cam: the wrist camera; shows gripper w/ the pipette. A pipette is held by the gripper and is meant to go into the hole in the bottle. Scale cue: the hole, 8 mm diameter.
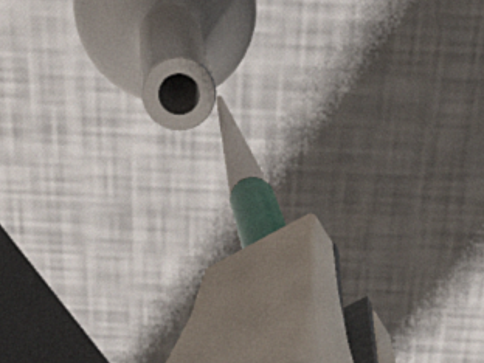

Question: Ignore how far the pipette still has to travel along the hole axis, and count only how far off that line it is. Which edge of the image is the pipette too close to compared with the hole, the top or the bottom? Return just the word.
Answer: bottom
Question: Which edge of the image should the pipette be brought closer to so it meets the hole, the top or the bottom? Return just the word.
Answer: top
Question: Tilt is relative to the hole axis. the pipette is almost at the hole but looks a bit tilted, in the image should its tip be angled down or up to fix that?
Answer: its tip should be angled down.
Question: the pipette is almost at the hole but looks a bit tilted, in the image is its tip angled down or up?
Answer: its tip is angled up.
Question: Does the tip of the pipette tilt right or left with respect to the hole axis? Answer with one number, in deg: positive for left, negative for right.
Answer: 1
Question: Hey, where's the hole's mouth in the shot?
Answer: (179, 94)
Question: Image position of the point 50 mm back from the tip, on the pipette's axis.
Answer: (250, 192)
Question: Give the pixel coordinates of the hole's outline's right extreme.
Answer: (199, 93)
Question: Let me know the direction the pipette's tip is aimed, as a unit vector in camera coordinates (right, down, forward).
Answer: [-0.12, -0.53, 0.84]
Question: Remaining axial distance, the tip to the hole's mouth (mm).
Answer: Hard to tell from nearly end-on: probably 0 to 17 mm. A look from the side would help.
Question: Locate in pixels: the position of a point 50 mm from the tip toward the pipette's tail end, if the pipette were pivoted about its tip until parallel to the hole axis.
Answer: (242, 183)
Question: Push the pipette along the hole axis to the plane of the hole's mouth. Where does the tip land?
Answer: (219, 98)
